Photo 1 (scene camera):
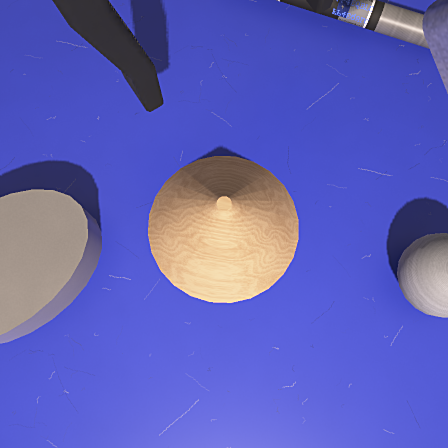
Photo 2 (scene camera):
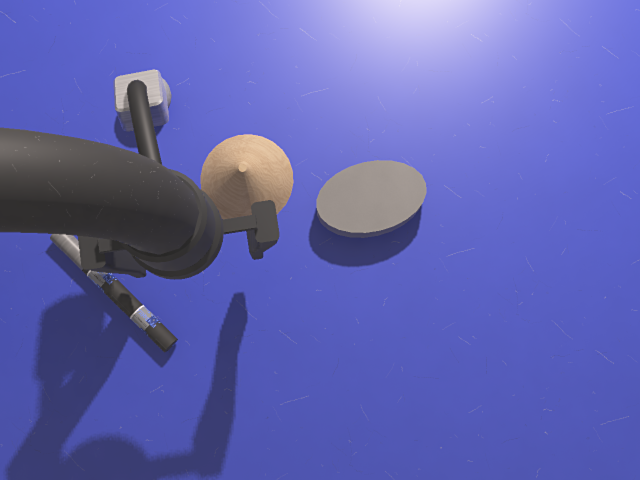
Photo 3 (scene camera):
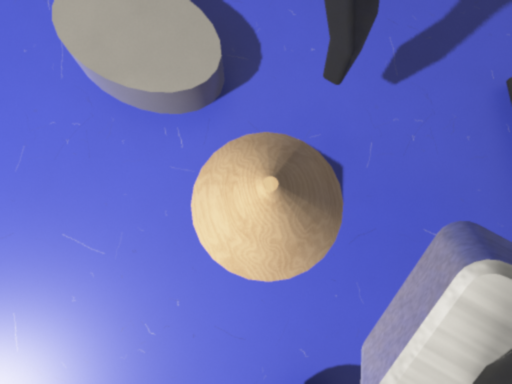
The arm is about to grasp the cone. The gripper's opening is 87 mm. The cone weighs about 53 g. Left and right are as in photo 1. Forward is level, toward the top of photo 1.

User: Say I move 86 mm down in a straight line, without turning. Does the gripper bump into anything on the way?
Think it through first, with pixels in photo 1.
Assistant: Path of the gripper's tip: [229, 39] to [227, 118]
Height above the table: 49 mm to -37 mm
After 50 mm, a finger hits the table at [163, 151].
Answer: Yes.
